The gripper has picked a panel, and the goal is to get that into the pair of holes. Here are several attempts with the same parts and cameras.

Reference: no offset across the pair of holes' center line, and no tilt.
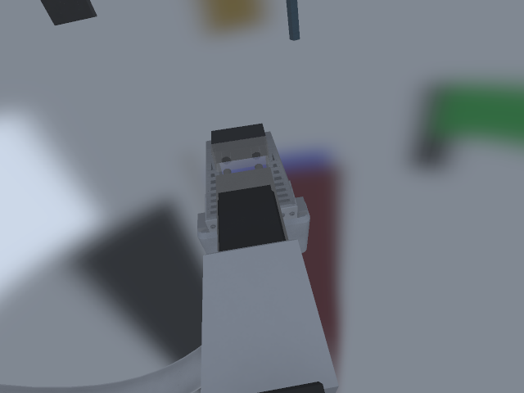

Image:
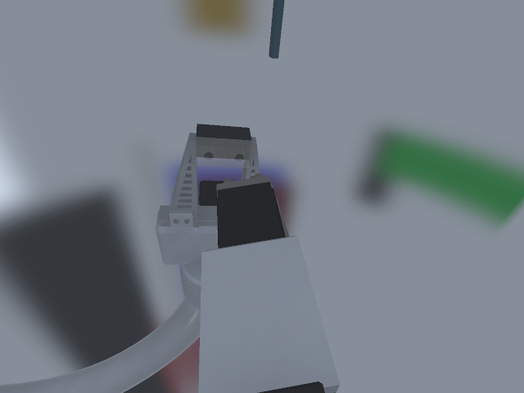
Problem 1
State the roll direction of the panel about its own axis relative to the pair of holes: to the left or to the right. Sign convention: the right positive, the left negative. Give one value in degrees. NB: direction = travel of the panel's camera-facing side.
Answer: -14
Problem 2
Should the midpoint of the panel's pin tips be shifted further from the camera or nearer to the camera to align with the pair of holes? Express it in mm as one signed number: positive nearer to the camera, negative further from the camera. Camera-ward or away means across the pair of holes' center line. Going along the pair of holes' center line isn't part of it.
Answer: 8.8
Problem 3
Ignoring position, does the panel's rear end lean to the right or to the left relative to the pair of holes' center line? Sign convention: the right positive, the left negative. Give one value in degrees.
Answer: 1
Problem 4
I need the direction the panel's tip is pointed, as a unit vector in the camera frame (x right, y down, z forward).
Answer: [-0.15, -0.59, 0.79]

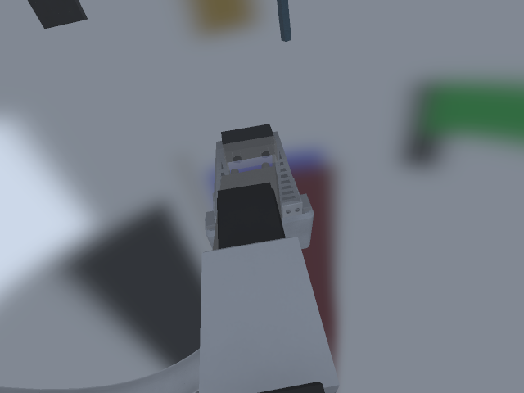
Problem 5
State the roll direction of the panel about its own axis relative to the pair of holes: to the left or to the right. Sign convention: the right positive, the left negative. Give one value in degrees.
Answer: -8
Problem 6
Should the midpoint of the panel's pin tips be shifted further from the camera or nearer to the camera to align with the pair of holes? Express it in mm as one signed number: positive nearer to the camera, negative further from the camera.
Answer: -5.4
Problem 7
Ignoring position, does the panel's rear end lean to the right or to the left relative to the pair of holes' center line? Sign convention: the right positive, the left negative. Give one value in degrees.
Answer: -8
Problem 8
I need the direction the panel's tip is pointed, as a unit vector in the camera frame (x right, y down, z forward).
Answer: [-0.02, -0.72, 0.69]

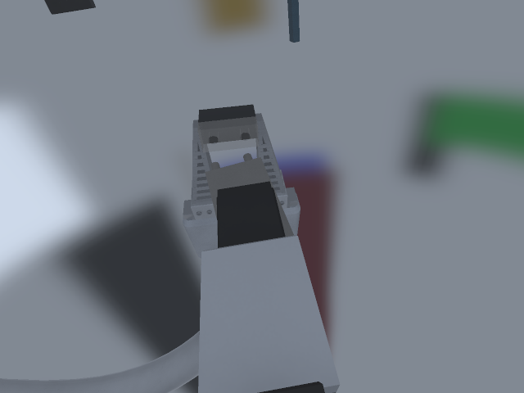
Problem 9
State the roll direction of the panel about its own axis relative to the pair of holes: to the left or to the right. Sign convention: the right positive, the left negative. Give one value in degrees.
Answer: -2
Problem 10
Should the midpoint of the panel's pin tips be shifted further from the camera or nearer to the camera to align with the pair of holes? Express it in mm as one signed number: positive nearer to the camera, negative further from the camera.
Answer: 5.0
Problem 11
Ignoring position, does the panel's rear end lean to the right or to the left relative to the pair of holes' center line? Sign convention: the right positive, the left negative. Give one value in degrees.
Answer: 11
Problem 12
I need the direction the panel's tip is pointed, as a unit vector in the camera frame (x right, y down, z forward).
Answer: [-0.30, -0.78, 0.55]

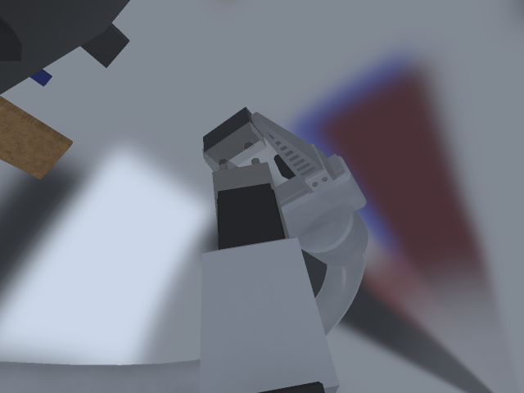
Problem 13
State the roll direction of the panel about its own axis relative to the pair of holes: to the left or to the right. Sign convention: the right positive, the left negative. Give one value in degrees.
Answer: 29
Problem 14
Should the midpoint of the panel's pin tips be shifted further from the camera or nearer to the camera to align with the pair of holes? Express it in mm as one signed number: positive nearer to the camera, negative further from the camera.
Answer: 1.8
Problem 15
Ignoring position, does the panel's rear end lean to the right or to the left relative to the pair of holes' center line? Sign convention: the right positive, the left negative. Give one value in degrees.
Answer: 0
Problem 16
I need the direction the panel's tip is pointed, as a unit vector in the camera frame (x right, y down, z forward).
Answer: [-0.19, -0.76, 0.62]

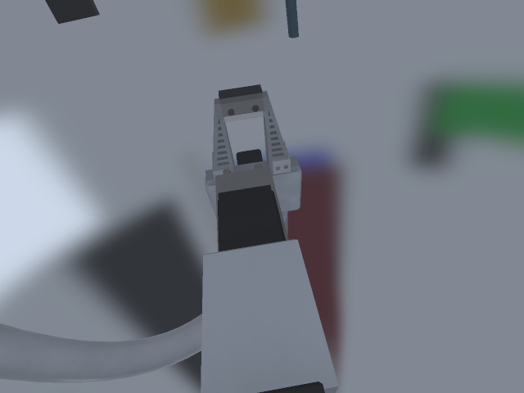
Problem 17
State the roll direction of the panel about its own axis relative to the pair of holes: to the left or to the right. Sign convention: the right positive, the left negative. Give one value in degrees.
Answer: 0
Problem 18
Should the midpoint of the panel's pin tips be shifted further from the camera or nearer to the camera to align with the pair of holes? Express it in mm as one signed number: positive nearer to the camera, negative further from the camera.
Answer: 0.4
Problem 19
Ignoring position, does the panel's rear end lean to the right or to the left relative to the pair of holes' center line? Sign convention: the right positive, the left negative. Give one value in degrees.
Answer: 0
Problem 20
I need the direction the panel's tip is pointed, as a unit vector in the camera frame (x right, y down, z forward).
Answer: [-0.14, -0.71, 0.69]

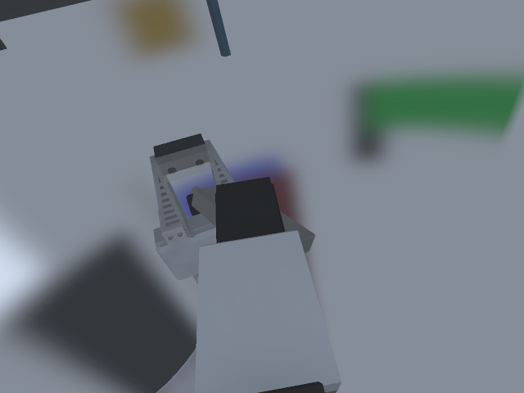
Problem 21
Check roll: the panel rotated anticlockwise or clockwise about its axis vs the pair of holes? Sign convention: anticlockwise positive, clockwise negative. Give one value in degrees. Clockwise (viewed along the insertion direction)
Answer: -29
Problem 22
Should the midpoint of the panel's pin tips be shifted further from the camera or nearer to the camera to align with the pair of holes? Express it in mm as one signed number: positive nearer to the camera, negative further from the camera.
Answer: -4.1
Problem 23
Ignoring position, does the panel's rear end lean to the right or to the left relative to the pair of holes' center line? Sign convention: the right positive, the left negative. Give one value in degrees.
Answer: 22
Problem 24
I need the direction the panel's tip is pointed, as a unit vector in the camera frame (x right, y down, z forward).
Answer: [-0.68, -0.44, 0.59]

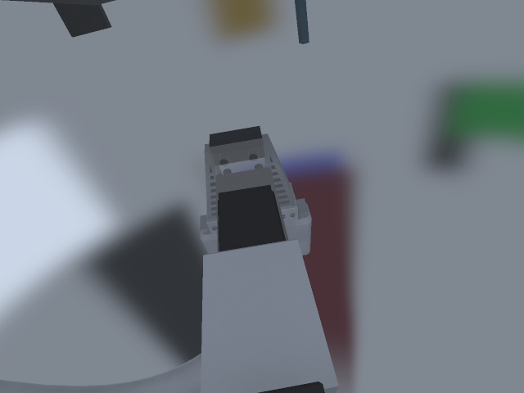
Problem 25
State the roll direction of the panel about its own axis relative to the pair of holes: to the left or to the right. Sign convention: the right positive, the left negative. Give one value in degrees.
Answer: 2
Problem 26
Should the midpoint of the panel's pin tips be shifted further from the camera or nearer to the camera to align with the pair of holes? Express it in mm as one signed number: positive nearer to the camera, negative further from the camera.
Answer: -2.5
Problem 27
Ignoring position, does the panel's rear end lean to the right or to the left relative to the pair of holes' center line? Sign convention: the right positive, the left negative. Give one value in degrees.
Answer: 1
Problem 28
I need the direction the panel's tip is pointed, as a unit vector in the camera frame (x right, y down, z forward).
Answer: [-0.14, -0.71, 0.69]
